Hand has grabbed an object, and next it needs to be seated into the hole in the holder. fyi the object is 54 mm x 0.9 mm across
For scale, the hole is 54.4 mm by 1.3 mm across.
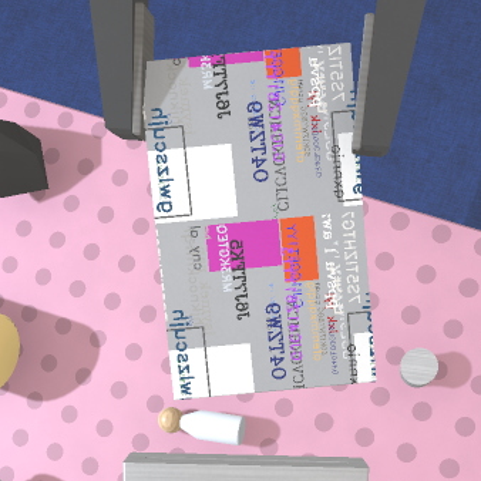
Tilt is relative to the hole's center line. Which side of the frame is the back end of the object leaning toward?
Left

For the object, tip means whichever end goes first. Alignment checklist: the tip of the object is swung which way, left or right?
right

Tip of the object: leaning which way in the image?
Right

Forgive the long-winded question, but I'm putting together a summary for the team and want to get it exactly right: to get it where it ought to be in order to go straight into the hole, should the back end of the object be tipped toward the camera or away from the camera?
Toward

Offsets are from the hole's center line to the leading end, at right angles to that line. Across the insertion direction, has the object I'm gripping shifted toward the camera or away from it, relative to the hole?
It has shifted away from the camera.

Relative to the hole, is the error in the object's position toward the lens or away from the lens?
Away from the lens

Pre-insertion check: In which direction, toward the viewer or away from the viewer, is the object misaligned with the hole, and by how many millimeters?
Away from the viewer, 2.8 mm

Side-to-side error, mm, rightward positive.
6.9 mm

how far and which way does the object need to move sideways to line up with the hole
6.9 mm left
